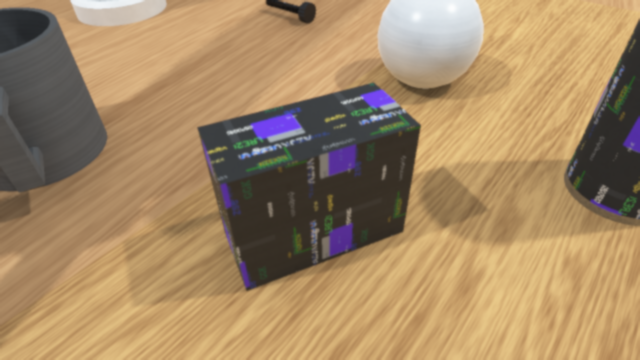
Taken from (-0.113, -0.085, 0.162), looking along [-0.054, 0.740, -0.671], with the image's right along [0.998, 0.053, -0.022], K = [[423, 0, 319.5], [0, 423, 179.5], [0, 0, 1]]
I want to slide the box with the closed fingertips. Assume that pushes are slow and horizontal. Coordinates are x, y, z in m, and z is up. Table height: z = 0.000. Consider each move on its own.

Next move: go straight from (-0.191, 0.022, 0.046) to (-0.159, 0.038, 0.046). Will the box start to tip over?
No

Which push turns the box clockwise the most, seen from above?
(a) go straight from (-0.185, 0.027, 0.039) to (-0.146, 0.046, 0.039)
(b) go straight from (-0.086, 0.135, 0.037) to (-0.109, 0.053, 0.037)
(b)

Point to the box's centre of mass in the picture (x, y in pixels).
(311, 185)
